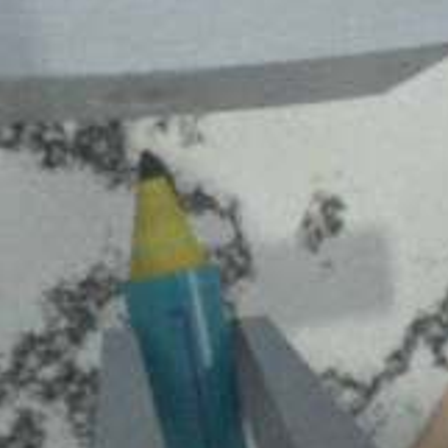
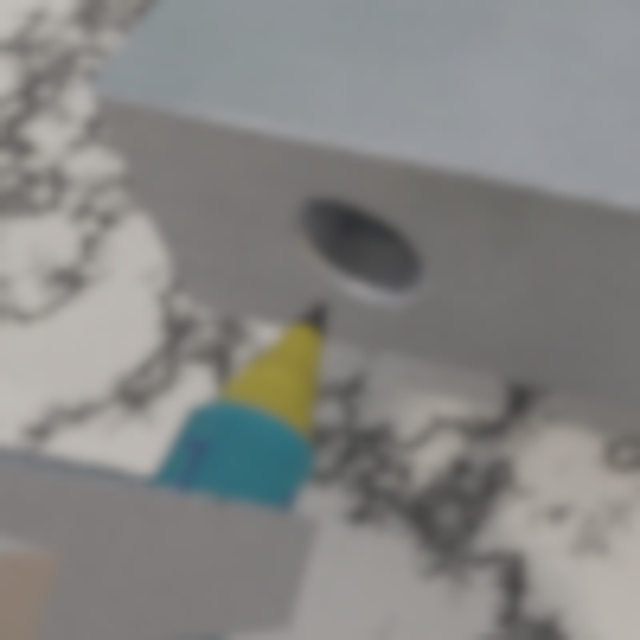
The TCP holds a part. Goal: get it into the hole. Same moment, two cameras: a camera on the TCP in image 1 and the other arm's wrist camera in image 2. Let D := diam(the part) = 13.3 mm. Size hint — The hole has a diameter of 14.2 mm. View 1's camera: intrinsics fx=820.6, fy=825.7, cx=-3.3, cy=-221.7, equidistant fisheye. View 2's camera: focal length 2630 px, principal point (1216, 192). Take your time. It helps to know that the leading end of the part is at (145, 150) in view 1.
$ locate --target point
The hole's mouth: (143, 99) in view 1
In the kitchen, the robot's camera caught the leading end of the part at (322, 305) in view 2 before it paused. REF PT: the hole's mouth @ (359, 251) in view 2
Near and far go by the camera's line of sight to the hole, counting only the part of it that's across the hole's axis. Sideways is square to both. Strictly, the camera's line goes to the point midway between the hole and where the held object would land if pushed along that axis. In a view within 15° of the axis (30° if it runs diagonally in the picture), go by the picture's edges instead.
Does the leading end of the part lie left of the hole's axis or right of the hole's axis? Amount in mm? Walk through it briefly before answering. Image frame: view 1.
Leading end at (145, 150), hole at (143, 99)
Gap along the axis ≈ 7.5 mm
Pushed straight in, it lands at (142, 99)
Its miss has a component of 0.9 px left
Scale that way ≈ 6.95 px/mm
Offset = 0.9 / 6.95 = 0.1 mm
Final answer: Left, 0.1 mm

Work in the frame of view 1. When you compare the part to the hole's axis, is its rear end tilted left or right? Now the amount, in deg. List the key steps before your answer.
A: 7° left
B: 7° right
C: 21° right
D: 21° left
Leading end at (145, 150)
30 mm back along its center line: (182, 352)
If it were straight, that would be at (153, 357)
The difference has a component of 29.1 px right
At about 7.39 px/mm, that's 29.1 / 7.39 = 3.9 mm
Its rear end leans asin(3.9 / 30) = 7° that way, so its leading end points left
Final answer: B

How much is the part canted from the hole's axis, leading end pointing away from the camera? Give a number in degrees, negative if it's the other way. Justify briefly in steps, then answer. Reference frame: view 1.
If it were straight, the part would be seen about 83° from end-on
It's seen about 85° from end-on
Its rear end leans 85 - 83 = 2° away from the camera, so its leading end points towards the camera
Final answer: -2
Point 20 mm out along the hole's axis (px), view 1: (150, 236)
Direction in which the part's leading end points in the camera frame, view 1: [-0.14, -0.83, 0.54]
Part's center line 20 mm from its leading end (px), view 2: (241, 458)
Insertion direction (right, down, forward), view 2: [0.29, -0.70, 0.66]
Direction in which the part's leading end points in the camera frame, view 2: [0.16, -0.72, 0.68]
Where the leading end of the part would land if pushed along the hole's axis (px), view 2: (359, 253)
